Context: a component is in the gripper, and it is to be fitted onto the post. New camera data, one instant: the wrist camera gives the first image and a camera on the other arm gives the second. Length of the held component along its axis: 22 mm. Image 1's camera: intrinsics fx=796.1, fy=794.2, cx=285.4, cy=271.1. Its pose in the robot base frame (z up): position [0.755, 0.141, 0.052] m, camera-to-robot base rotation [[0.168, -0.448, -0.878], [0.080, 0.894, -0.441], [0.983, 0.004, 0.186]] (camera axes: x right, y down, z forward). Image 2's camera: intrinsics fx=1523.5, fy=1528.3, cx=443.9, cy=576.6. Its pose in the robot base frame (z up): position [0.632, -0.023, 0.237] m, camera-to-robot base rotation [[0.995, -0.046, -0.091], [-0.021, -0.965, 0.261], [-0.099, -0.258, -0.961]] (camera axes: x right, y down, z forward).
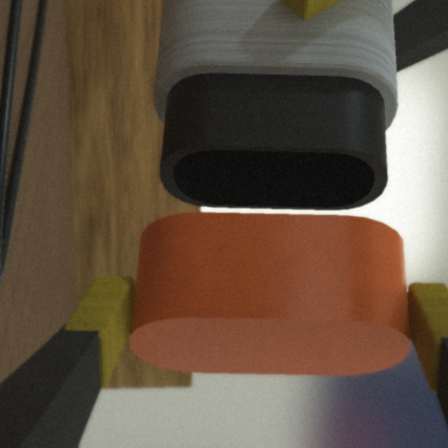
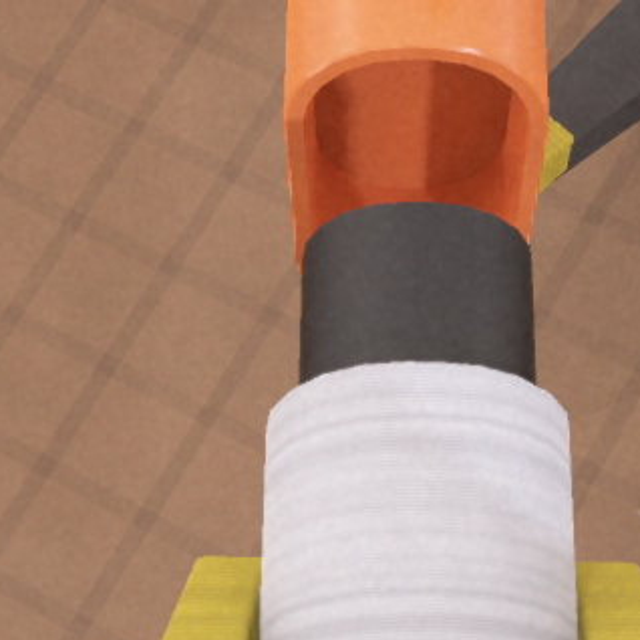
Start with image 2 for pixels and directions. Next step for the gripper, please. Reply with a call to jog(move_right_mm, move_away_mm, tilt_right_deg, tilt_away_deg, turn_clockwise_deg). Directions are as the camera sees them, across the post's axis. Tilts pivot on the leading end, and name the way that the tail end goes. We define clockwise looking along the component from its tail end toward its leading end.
jog(0.0, 0.0, 0, 0, 0)
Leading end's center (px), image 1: [272, 248]
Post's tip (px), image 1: [274, 180]
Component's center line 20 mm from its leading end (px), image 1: [270, 339]
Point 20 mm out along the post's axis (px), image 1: [272, 263]
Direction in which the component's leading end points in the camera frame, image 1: [0.01, -0.89, 0.46]
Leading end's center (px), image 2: [413, 201]
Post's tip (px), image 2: [414, 328]
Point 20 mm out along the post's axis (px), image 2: [413, 176]
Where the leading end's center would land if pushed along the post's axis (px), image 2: [414, 328]
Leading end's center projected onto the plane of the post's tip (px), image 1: [274, 180]
